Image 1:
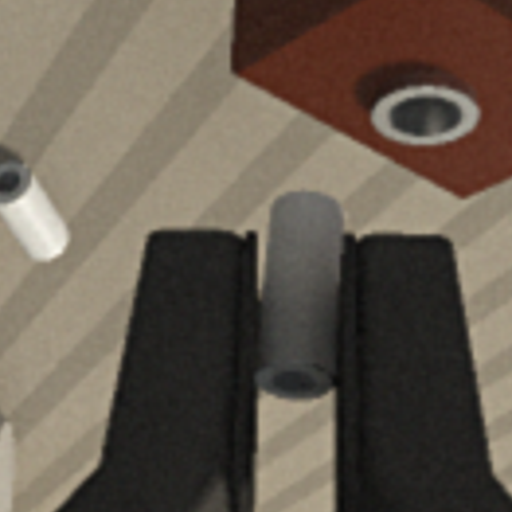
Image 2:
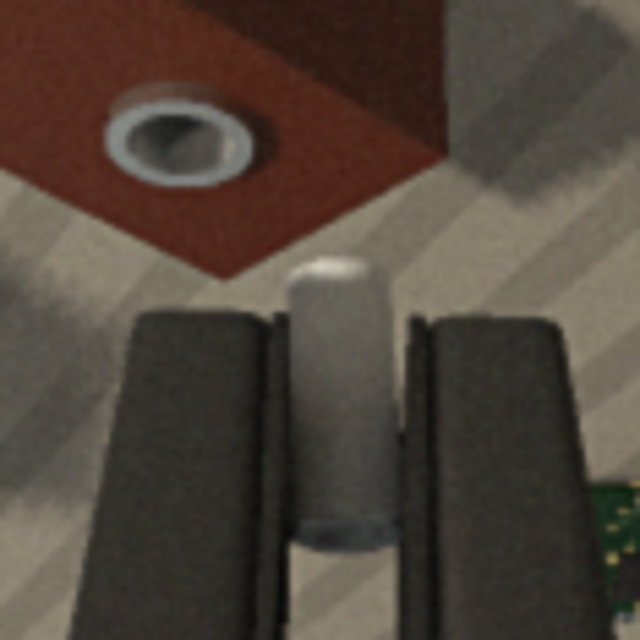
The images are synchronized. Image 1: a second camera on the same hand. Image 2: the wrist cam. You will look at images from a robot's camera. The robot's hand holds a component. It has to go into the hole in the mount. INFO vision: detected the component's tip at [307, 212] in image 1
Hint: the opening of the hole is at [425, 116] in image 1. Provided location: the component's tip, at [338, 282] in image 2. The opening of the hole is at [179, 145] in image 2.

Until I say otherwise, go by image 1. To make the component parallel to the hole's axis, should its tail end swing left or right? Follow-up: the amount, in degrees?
3 deg right

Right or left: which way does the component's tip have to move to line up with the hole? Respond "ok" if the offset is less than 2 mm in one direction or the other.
right

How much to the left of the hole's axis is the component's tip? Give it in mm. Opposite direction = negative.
+12

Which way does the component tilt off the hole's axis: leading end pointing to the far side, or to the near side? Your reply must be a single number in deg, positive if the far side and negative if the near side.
+5

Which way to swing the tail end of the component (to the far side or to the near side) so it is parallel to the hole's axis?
far side
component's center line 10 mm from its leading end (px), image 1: [300, 306]
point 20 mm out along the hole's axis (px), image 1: [434, 303]
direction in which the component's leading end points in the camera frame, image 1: [0.08, -0.71, 0.70]
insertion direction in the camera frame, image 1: [0.03, -0.77, 0.64]
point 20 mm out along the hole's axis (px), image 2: [156, 399]
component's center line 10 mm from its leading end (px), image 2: [344, 424]
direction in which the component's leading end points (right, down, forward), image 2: [-0.03, -0.80, 0.60]
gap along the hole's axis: 11 mm
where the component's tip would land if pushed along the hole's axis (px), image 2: [341, 148]
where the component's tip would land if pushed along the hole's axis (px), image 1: [308, 114]

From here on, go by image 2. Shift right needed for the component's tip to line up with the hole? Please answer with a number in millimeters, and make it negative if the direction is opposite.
-12

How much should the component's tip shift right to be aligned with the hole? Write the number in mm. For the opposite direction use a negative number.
-12
